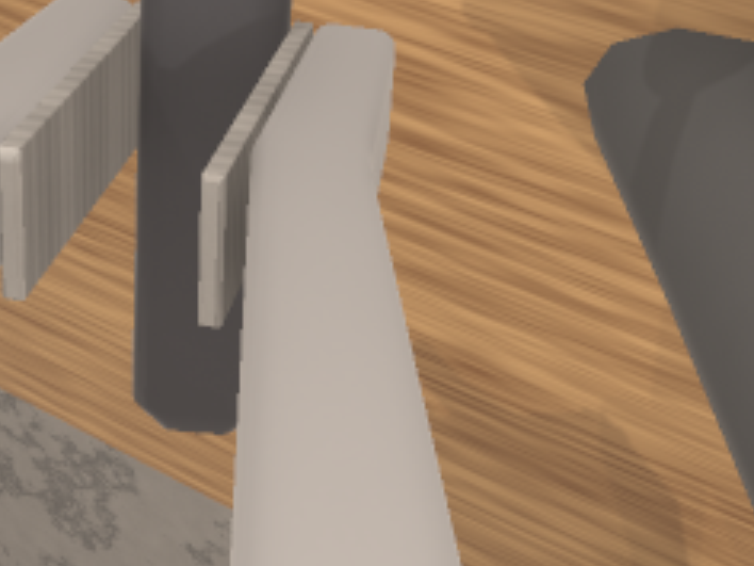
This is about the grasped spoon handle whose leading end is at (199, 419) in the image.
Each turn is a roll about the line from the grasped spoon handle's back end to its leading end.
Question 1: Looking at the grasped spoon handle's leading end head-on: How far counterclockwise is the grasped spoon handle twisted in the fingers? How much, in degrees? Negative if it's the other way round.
-5

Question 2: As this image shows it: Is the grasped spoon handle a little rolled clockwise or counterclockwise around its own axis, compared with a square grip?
Counterclockwise
